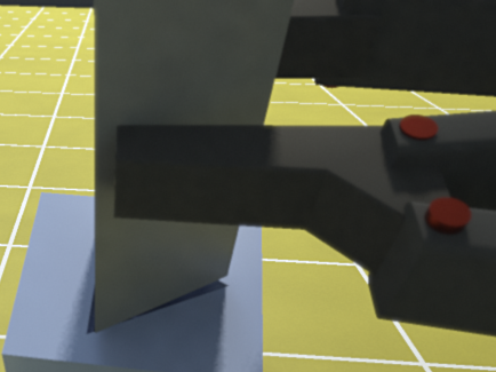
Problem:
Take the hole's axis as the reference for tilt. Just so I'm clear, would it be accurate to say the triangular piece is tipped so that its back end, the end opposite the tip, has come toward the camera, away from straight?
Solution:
No
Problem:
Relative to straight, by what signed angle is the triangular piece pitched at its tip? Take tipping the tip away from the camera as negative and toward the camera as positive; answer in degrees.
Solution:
+2°
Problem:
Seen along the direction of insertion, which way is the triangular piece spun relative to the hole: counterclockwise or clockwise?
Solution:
It's spun counterclockwise.
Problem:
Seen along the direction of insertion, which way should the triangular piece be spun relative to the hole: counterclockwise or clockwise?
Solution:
It should be spun clockwise.
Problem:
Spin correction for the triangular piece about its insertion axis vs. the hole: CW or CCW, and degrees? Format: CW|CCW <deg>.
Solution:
CW 6
